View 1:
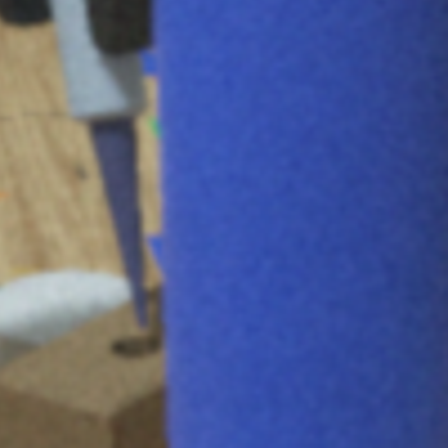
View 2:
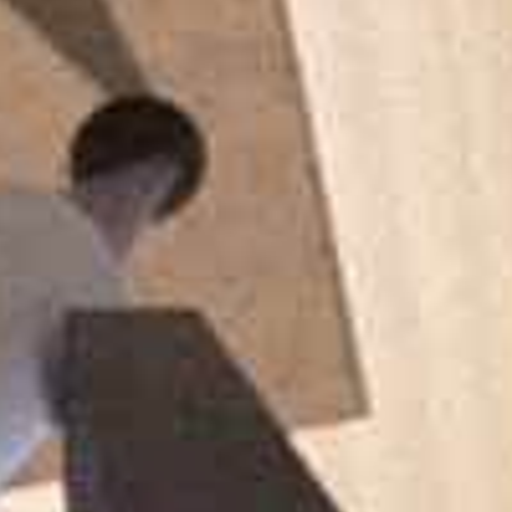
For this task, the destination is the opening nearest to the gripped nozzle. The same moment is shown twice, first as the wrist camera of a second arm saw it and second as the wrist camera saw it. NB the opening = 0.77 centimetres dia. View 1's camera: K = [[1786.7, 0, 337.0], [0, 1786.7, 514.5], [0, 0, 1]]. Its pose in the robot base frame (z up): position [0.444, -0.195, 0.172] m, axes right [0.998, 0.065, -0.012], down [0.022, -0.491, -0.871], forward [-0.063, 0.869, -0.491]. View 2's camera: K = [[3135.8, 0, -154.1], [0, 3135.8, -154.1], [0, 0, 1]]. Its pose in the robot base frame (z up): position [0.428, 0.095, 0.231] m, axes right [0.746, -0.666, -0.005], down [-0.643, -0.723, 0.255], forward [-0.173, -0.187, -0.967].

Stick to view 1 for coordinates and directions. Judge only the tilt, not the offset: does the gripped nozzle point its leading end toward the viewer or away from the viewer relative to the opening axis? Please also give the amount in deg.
toward, 20 degrees
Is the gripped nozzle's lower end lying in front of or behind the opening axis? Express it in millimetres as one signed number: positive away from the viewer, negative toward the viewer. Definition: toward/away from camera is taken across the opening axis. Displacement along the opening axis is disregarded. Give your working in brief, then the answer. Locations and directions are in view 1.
View 1: leading end at [143, 327], opening at [136, 347]
View 2: leading end at [164, 167], opening at [137, 159]
Let g be the gap along the axis, d the offset away from view 1's camera, and s the offset to the right in view 1
s ≈ 1.3 mm
In view 1 it looks 2.6 mm out along the axis: 0.92 g + 0.4 d = 2.6
In view 2 it looks 0.8 mm out along the axis: 0.36 g - 0.73 d - 0.58 s = 0.8
Solving: g = 3.1 mm, d = -0.6 mm
Answer: -0.6
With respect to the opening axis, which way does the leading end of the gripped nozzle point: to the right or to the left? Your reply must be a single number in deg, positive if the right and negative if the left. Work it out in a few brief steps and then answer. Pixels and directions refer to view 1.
Leading end at [143, 327]
30 mm back along its center line: [110, 115]
If it were straight, that would be at [129, 123]
The difference has a component of 18.5 px to the left
At about 7.3 px/mm, that's 18.5 / 7.3 = 2.5 mm
Its back end leans asin(2.5 / 30) = 5° that way, so its leading end points to the right
Answer: 5
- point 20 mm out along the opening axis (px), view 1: [126, 214]
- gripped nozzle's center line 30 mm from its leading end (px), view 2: [8, 297]
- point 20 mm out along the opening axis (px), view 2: [171, 302]
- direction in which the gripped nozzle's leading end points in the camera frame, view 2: [0.33, -0.10, 0.94]
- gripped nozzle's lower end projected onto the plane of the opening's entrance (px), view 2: [159, 148]
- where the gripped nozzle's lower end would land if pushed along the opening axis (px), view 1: [145, 347]
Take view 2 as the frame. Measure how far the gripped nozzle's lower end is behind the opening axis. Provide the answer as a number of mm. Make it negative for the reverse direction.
-0.4
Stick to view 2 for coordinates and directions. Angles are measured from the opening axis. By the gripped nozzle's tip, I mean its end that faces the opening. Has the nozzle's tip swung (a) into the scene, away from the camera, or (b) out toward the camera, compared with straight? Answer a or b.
a
